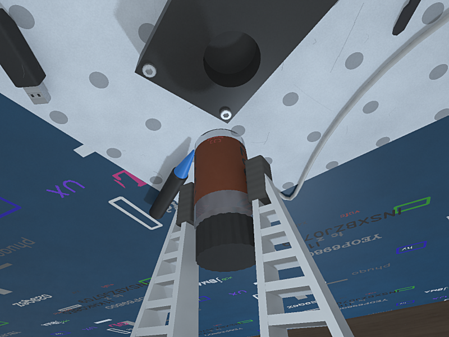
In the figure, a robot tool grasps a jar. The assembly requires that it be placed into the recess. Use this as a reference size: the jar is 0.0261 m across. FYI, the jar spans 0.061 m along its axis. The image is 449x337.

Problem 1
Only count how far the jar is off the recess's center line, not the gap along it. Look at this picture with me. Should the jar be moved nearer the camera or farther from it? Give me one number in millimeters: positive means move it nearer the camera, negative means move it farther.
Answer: +31 mm

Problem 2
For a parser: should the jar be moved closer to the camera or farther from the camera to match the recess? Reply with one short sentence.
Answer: It should be moved closer to the camera.

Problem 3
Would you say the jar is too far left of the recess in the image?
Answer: Yes

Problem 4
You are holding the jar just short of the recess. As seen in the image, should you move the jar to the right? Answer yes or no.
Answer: Yes
